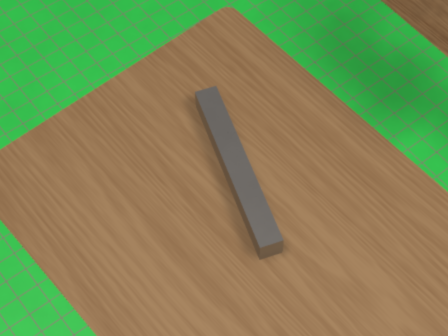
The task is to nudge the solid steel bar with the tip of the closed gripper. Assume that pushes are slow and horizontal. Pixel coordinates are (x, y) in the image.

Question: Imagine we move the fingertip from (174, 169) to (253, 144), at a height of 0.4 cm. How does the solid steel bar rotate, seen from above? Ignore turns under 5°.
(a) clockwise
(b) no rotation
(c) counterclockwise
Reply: a

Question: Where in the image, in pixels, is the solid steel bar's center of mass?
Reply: (236, 168)

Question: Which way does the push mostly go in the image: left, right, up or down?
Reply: right
